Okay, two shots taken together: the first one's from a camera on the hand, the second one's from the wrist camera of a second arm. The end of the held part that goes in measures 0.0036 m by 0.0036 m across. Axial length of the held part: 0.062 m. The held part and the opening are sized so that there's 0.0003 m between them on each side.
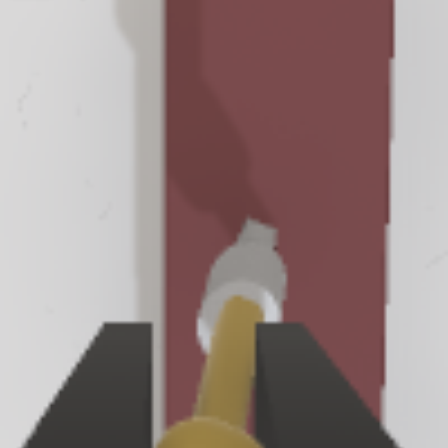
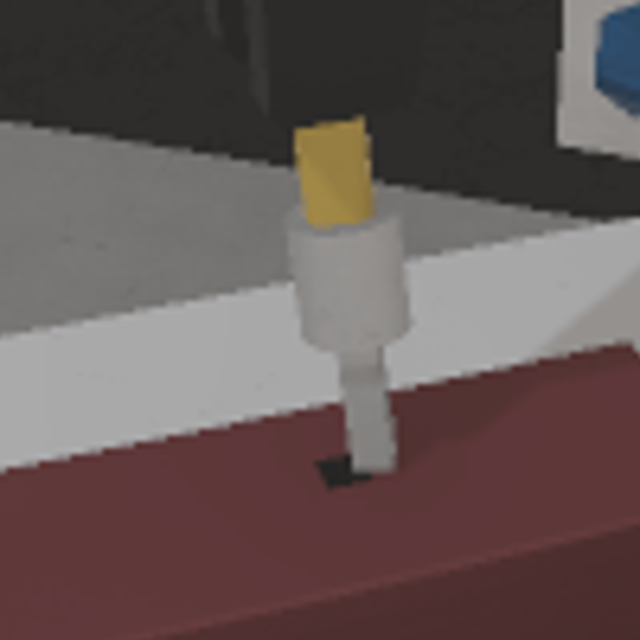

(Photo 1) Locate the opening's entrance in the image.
(256, 261)

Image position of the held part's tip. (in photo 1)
(256, 237)

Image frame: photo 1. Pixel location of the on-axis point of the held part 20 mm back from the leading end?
(242, 306)

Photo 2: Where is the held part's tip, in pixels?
(374, 459)

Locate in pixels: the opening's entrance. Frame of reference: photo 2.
(343, 470)

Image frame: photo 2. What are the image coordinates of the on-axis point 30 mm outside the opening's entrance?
(341, 173)

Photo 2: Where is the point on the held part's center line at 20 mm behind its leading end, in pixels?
(347, 259)

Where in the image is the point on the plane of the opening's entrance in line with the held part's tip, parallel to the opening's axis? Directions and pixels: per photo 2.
(374, 463)

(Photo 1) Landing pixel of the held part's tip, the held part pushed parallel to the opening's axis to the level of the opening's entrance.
(256, 236)

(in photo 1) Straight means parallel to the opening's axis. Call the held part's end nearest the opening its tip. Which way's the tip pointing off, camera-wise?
Toward the camera.

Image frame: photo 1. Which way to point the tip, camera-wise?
Away from the camera.

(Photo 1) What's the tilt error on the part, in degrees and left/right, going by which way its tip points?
7° right

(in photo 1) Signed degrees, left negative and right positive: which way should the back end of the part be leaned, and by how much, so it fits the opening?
+7°

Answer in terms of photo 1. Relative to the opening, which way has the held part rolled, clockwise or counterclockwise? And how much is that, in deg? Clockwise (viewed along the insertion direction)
Can't tell exactly from this view: somewhere between 26° clockwise and 8° counterclockwise. I'd look again from closer, or from another side.

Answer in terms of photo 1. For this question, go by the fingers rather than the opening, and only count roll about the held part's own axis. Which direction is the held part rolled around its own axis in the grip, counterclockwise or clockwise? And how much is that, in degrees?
Hard to tell from this view: somewhere between 32° clockwise and 3° counterclockwise. I'd look again from closer, or from another side.

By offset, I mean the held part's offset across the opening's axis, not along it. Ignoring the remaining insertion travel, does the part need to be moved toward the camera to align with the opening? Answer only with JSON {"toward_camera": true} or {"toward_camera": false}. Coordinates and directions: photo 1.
{"toward_camera": false}

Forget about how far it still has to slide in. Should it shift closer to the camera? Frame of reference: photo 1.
No

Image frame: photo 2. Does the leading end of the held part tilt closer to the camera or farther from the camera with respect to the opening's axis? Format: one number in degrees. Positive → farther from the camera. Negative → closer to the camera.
-5

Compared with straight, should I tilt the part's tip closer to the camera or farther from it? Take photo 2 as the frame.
Farther from the camera.
